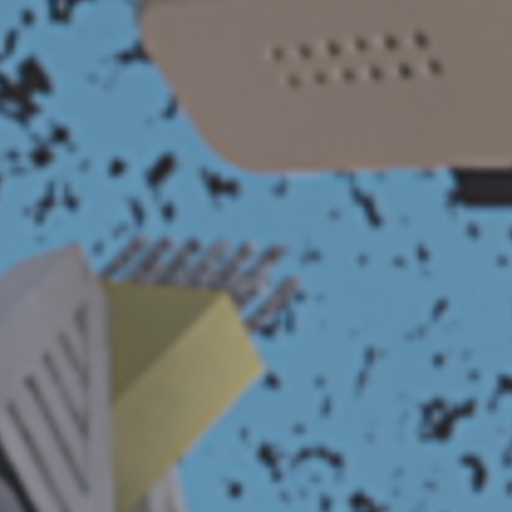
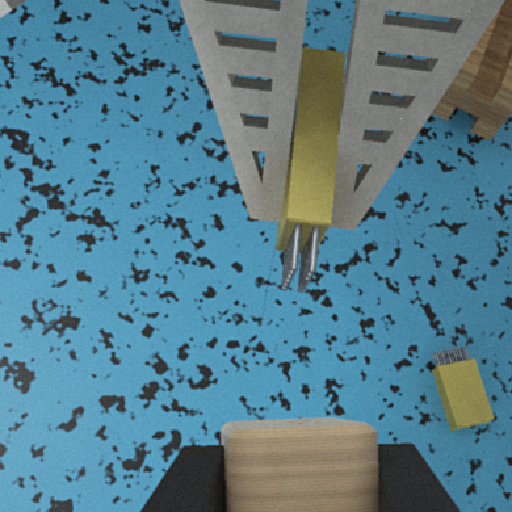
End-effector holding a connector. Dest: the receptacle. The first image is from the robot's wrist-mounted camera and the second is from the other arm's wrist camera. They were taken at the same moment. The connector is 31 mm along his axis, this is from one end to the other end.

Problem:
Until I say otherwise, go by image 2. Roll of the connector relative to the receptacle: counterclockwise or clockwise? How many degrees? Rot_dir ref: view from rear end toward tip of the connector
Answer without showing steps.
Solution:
0.0 deg
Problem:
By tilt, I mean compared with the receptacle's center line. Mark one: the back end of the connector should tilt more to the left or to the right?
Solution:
left
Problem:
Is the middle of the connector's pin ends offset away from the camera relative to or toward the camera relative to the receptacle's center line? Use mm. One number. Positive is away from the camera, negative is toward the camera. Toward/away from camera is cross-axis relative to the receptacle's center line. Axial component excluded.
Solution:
0.0
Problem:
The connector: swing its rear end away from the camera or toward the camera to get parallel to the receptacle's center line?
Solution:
toward
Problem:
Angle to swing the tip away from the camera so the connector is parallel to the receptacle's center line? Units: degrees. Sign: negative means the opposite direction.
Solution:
5.9
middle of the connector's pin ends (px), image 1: [215, 259]
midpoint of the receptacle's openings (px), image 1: [351, 61]
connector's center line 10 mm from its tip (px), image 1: [121, 352]
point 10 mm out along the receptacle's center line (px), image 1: [287, 154]
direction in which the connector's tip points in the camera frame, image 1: [0.62, -0.60, 0.50]
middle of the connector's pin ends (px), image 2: [297, 281]
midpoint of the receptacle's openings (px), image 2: [302, 422]
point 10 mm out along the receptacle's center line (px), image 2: [300, 352]
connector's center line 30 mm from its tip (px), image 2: [315, 84]
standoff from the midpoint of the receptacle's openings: 20.3 mm
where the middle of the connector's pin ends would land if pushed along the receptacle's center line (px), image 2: [303, 422]
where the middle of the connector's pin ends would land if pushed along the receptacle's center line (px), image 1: [350, 60]
